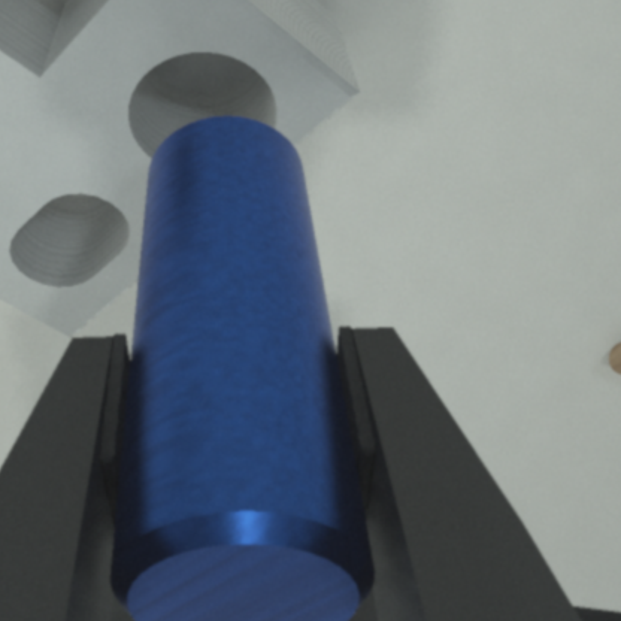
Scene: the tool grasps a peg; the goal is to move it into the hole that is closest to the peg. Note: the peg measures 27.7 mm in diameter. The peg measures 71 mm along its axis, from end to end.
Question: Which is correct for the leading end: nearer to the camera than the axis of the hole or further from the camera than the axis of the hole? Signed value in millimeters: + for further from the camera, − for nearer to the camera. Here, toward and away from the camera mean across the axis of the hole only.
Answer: -2
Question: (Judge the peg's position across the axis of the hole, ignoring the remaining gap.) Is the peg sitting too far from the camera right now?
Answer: No
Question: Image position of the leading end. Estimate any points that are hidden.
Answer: (225, 173)
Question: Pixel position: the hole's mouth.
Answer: (202, 117)
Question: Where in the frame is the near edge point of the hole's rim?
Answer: (200, 52)
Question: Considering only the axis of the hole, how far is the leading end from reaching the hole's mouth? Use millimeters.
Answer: 21 mm
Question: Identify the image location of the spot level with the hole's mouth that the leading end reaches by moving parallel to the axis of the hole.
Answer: (222, 109)
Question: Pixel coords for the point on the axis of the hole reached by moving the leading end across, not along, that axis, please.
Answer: (202, 181)
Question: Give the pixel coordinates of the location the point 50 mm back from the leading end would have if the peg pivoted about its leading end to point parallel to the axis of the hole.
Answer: (235, 422)
